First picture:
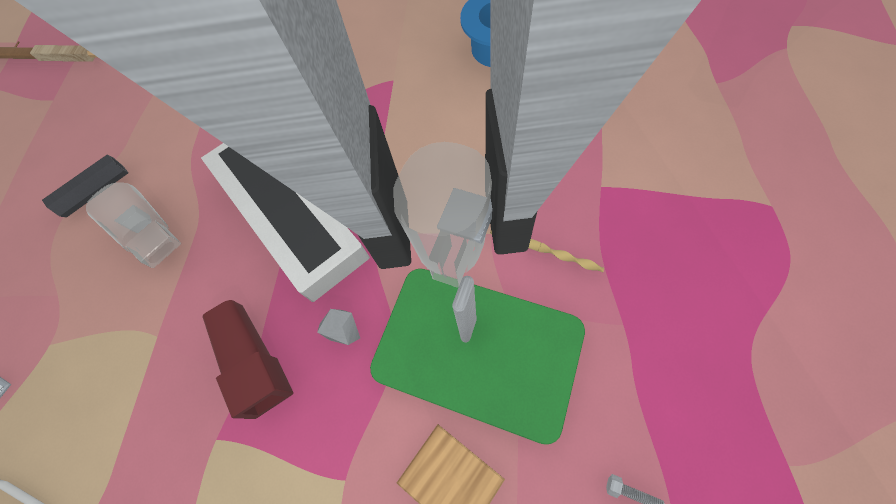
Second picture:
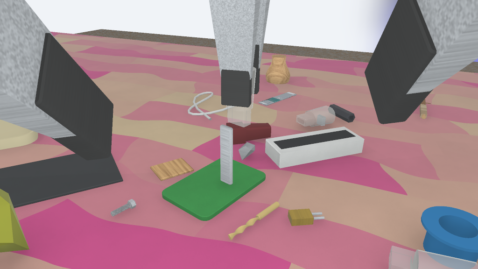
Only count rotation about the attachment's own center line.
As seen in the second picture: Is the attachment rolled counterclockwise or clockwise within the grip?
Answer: clockwise
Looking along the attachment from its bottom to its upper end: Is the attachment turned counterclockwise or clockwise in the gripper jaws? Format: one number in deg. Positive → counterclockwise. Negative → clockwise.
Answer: 27
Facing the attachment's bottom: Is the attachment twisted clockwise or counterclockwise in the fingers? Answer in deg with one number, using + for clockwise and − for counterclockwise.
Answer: -27
